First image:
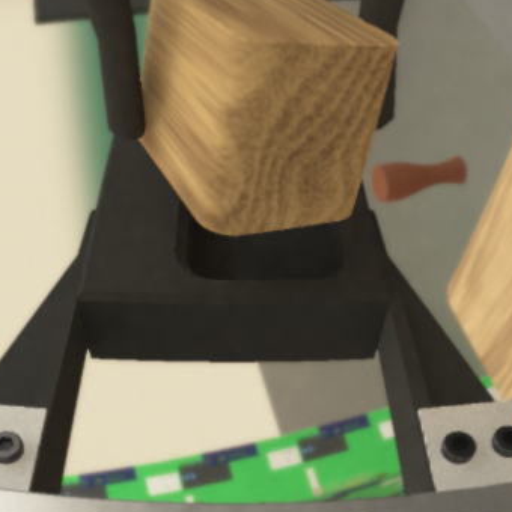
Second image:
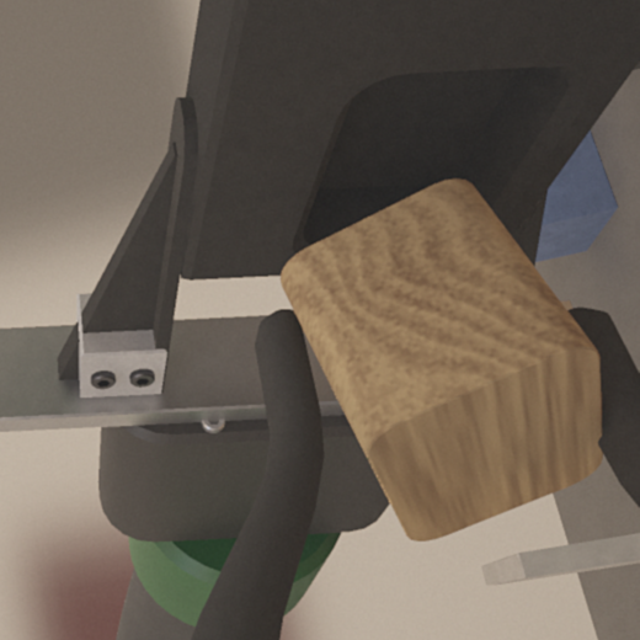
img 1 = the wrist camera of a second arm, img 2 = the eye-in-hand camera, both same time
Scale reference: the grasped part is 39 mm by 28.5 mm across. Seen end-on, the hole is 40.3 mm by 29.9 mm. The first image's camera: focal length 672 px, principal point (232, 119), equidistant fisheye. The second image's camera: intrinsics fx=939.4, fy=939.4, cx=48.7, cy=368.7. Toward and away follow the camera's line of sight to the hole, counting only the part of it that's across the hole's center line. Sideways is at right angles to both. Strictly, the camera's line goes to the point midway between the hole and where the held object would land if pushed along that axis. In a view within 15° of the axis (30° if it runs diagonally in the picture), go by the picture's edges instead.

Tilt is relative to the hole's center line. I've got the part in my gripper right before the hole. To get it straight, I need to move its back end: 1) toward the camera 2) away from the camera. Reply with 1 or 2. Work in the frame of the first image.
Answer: 1
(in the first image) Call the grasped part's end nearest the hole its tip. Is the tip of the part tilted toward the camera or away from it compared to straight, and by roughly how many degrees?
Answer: Toward the camera, 11°
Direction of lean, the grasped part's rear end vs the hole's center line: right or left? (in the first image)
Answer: right
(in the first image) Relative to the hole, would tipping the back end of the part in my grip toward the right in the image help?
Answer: No
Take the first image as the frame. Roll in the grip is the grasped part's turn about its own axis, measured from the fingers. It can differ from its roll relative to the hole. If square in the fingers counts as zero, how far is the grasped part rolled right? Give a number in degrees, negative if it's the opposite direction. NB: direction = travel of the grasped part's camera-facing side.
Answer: +27
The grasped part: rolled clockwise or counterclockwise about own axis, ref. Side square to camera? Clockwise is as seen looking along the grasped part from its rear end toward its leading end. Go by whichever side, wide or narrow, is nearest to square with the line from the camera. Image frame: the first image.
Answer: counterclockwise
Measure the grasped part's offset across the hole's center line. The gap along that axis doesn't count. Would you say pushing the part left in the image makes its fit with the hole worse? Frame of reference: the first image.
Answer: Yes
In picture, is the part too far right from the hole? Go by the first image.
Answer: No
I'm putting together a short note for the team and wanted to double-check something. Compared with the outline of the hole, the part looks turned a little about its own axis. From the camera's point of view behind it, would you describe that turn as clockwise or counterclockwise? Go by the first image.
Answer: Counterclockwise
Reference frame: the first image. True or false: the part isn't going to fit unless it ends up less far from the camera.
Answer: False
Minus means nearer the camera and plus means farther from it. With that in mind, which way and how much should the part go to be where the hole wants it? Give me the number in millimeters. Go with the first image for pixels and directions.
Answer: +9 mm
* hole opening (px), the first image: (263, 198)
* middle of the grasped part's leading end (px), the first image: (237, 168)
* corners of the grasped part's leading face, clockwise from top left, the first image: (127, 124), (256, 118), (363, 217), (210, 240)
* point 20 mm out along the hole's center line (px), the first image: (266, 116)
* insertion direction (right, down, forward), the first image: [0.00, 0.82, 0.57]
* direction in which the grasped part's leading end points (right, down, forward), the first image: [-0.16, 0.90, 0.40]
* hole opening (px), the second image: (425, 179)
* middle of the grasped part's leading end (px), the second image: (393, 293)
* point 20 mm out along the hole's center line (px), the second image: (458, 291)
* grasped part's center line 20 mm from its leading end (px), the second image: (455, 396)
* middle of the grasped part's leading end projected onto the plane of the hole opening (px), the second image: (373, 215)
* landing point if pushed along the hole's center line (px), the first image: (237, 228)
